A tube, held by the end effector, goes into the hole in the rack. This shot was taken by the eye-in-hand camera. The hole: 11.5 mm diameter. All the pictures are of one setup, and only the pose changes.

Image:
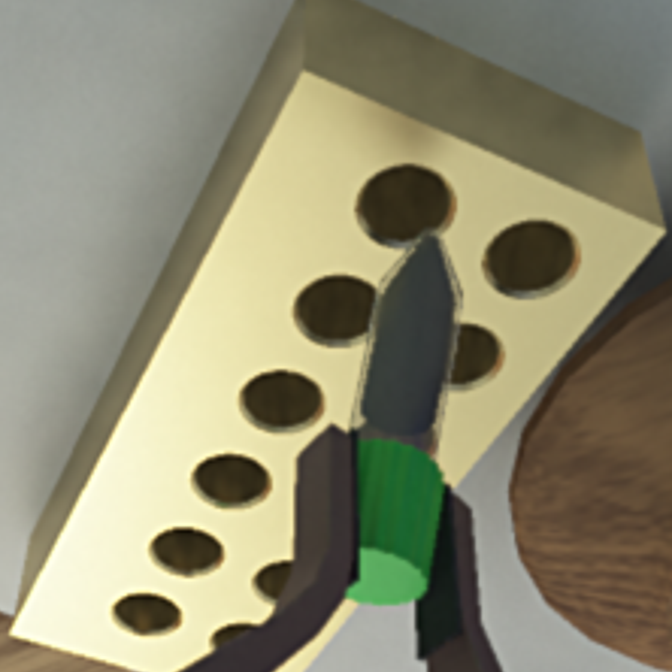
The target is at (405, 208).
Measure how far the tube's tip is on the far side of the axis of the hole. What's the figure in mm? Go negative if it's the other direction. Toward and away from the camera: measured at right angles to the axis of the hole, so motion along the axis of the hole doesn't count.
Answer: -2.6
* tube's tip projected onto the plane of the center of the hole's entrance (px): (428, 188)

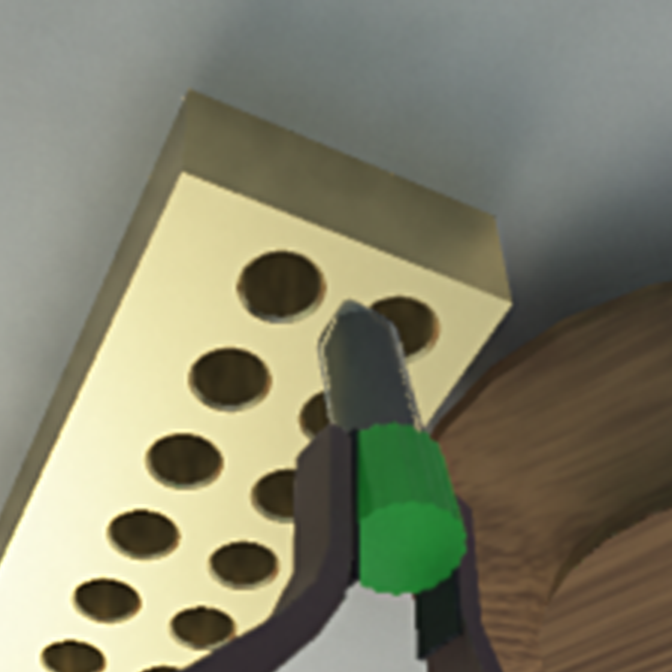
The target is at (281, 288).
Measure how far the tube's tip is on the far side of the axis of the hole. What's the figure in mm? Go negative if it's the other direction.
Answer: -10.8
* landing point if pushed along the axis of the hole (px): (343, 220)
